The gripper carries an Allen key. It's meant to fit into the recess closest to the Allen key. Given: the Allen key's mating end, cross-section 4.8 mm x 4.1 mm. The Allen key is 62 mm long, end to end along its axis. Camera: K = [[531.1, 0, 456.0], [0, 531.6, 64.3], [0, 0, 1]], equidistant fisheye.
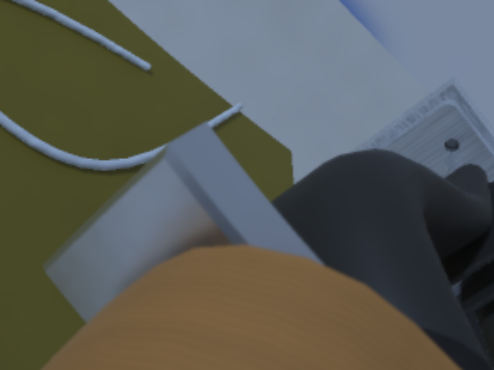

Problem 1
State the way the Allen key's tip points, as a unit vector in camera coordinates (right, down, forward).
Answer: [-0.13, -0.10, 0.99]
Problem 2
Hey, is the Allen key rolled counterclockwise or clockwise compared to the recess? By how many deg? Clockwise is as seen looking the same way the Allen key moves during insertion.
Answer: Unclear from this view: probably between 14 degrees clockwise and 14 degrees counterclockwise. A closer look or another angle would help.
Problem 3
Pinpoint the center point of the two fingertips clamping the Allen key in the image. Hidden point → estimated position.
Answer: (478, 211)
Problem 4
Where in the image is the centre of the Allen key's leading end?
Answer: (452, 160)
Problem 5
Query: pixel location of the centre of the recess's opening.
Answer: (451, 145)
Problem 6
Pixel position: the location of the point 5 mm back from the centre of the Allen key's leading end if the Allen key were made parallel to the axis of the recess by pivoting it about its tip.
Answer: (451, 166)
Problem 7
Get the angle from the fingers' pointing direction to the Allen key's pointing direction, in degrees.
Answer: 8
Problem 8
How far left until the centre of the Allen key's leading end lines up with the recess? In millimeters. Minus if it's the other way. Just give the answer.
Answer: 0.5
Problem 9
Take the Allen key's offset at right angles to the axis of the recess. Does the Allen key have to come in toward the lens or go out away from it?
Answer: in
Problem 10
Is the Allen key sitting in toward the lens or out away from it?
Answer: out
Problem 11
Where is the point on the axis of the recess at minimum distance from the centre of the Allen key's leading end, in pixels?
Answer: (450, 156)
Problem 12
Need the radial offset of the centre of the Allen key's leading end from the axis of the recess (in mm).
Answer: 1.5
